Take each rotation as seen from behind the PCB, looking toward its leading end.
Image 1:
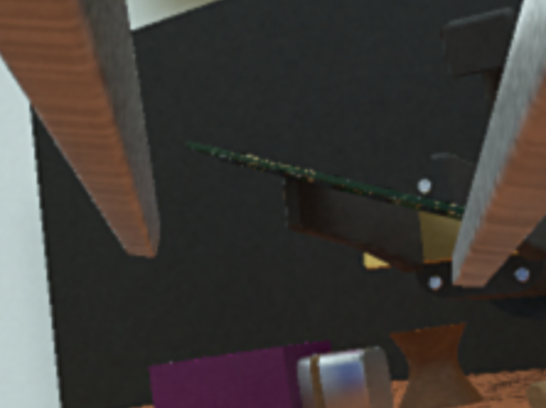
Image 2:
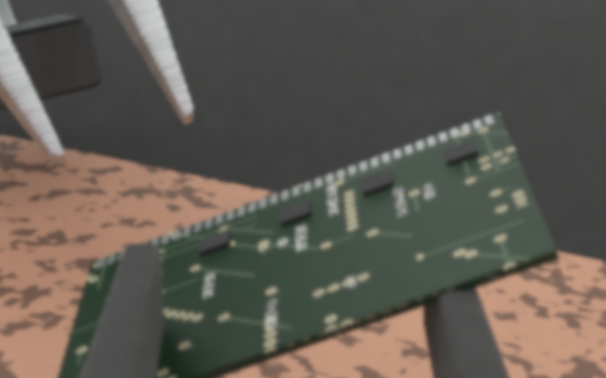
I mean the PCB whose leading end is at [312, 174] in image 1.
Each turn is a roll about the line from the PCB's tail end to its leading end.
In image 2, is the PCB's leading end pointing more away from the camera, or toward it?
away
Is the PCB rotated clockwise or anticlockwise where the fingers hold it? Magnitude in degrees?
anticlockwise, 21°
